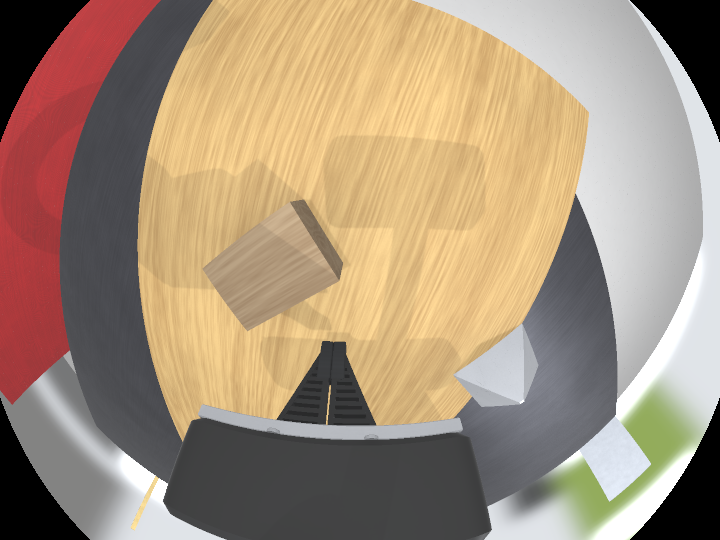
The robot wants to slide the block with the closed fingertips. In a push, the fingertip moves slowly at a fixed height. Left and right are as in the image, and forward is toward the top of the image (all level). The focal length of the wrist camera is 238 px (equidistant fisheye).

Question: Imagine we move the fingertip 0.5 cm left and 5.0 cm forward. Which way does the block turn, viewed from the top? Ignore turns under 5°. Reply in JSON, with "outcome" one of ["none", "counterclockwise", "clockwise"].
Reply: {"outcome": "counterclockwise"}
